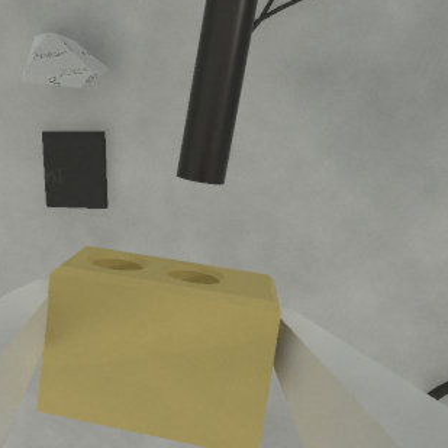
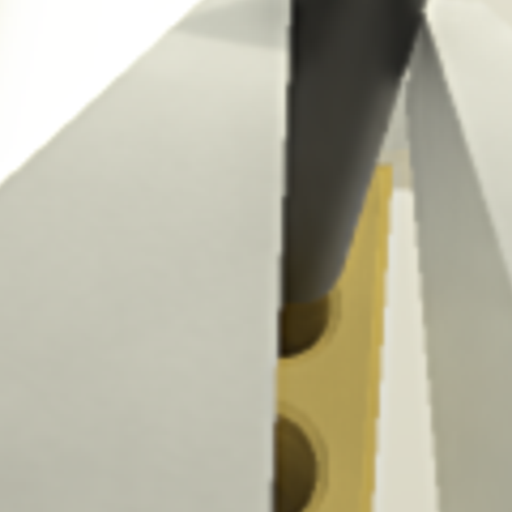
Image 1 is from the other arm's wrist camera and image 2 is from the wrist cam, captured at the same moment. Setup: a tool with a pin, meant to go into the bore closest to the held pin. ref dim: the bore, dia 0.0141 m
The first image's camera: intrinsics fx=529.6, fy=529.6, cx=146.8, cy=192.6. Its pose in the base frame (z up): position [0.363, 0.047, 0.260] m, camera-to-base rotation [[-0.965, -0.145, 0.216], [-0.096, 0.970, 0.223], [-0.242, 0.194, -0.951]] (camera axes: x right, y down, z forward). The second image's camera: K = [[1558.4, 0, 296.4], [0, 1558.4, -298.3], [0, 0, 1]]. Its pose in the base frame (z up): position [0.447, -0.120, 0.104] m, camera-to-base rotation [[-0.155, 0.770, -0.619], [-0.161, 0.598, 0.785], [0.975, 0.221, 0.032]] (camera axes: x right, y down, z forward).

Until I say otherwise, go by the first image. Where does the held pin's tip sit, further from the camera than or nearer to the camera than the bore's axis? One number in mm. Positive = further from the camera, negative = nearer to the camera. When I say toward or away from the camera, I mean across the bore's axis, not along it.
0
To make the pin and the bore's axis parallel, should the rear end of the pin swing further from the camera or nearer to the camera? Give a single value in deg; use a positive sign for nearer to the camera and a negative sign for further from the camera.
-1
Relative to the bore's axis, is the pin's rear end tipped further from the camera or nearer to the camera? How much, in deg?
nearer, 1 deg
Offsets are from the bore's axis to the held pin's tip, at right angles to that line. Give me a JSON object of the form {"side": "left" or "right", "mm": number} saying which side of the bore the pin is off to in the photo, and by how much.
{"side": "left", "mm": 2}
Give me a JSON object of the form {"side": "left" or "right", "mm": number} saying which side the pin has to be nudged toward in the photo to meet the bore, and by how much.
{"side": "right", "mm": 2}
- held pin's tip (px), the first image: (200, 179)
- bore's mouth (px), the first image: (194, 273)
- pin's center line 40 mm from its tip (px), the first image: (227, 21)
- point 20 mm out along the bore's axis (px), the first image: (204, 199)
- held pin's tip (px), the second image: (295, 252)
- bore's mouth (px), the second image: (280, 302)
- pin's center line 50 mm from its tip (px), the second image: (341, 62)
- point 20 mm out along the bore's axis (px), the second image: (291, 252)
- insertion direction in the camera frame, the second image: [-0.08, 0.62, 0.78]
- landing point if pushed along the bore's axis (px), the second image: (281, 314)
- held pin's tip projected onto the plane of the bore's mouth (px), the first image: (187, 272)
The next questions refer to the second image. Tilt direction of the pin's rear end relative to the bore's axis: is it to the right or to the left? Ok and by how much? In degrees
right, 1 deg
